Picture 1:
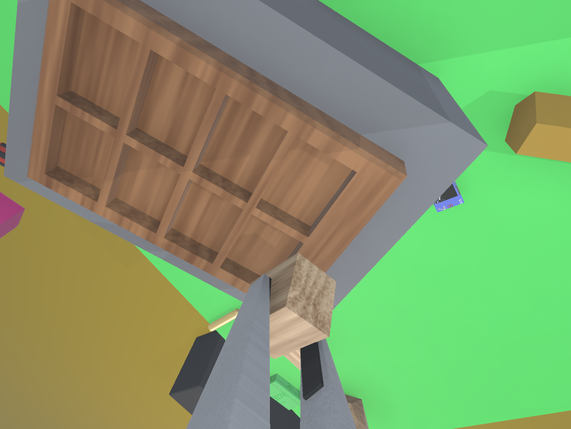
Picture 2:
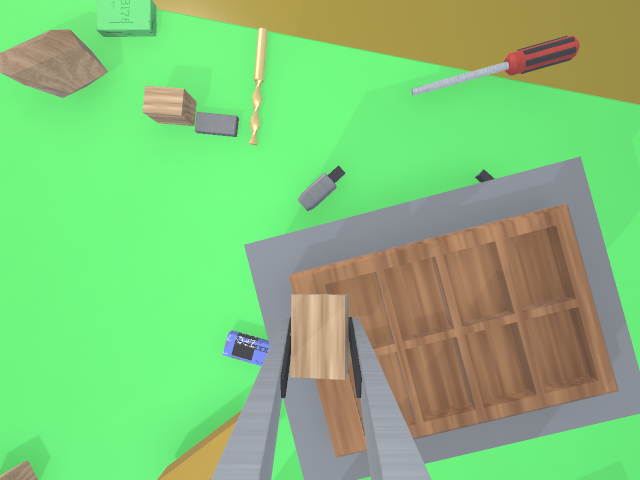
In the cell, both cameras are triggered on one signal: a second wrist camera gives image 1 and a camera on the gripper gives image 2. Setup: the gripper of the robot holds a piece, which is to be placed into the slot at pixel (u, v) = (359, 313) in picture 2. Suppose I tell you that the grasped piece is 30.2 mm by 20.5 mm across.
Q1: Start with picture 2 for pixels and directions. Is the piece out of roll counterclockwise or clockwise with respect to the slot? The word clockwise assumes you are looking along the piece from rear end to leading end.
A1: Clockwise
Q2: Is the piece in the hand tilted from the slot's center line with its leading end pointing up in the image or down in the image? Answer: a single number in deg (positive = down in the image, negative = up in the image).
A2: 7
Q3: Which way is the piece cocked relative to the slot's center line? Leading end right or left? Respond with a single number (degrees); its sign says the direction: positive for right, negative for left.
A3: 6
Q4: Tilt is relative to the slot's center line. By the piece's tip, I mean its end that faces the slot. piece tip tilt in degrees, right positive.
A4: 6
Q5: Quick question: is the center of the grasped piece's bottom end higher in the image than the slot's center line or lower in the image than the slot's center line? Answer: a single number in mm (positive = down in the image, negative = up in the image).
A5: 5.5
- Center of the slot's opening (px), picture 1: x=259, y=256
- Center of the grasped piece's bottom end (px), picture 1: x=291, y=281
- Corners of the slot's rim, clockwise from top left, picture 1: x=251, y=214, x=303, y=243, x=266, y=293, x=219, y=267
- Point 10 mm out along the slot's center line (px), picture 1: x=253, y=271
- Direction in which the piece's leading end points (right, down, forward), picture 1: [0.20, -0.65, 0.74]
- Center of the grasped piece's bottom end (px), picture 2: x=326, y=328
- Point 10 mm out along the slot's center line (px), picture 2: x=361, y=318
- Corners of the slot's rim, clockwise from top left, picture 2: x=325, y=284, x=376, y=271, x=394, y=343, x=343, y=356
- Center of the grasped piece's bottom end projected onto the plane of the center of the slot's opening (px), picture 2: x=326, y=325
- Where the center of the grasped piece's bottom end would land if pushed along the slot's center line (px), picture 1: x=294, y=272
